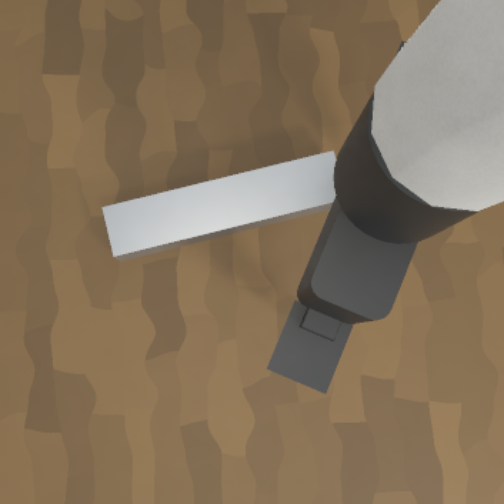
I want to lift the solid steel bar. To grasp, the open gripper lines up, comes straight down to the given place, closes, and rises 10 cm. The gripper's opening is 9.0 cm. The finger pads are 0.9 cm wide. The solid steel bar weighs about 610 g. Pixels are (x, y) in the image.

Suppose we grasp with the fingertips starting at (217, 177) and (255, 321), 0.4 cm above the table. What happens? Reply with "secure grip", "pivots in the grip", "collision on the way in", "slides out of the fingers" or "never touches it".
secure grip
